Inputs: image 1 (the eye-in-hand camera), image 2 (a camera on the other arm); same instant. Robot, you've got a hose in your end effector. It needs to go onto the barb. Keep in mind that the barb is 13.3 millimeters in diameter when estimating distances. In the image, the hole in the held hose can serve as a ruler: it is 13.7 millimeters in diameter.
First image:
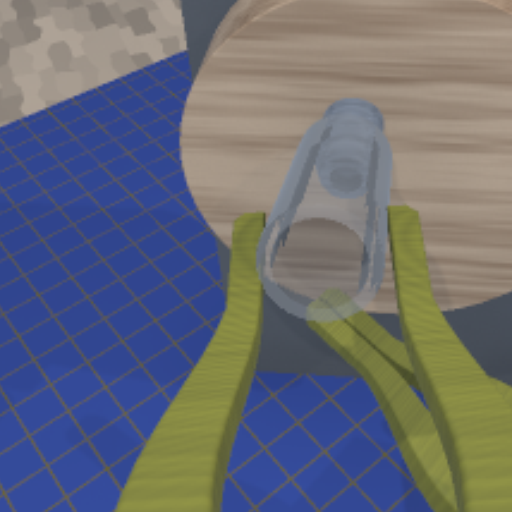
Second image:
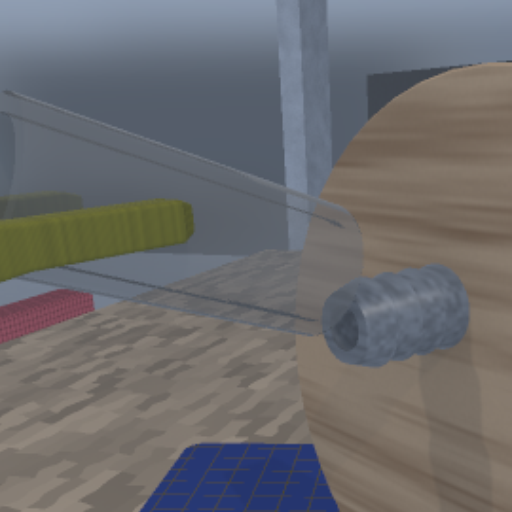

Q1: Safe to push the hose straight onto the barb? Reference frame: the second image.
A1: No. Swing the hose's rear end 19° down in the image and 6° away from the camera, pivoting on its leading end. Shift the hose 8 mm down in the image and 3 mm away from the camera. Then push it straight on.
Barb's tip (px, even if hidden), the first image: (346, 179)
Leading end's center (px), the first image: (344, 158)
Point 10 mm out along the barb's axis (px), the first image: (341, 214)
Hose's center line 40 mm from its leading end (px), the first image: (321, 256)
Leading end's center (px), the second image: (319, 270)
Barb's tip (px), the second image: (343, 328)
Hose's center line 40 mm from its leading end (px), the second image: (13, 188)
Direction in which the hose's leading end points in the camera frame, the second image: [0.75, 0.09, 0.66]
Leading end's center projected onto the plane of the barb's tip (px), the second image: (343, 266)
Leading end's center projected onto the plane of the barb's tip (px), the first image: (346, 145)
